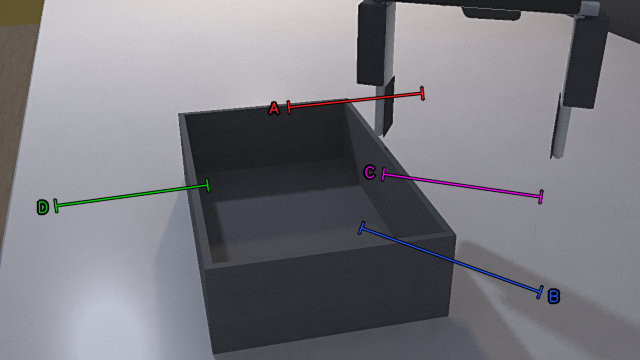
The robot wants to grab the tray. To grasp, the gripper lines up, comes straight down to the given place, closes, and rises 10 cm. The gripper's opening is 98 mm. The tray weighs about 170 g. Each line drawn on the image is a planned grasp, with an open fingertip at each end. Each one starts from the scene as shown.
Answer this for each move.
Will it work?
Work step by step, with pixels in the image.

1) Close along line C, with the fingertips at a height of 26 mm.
Open fingertips: (383, 174) and (540, 196)
Way in: a finger hits the tray at (380, 148).
Answer: No

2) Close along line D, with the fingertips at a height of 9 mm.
Open fingertips: (55, 205) and (207, 185)
Way in: clear.
The fingers overlap it by 41 mm from their tips.
Width at the pads: 6 mm
Once gripped, the pads press on it head-on.
Weight: about 170 g
Center of mass: (294, 211), 87 mm horizontally from the middle of where it's gripped
The pads can hold that.
Answer: Yes

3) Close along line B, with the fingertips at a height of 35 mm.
Open fingertips: (361, 227) and (539, 292)
Way in: clear.
The fingers overlap it by 14 mm from their tips.
Width at the pads: 16 mm
Once gripped, the pads press on it about 20° from head-on.
Weight: about 170 g
Center of mass: (294, 211), 108 mm horizontally from the middle of where it's gripped
The pads can hold that.
Answer: Yes
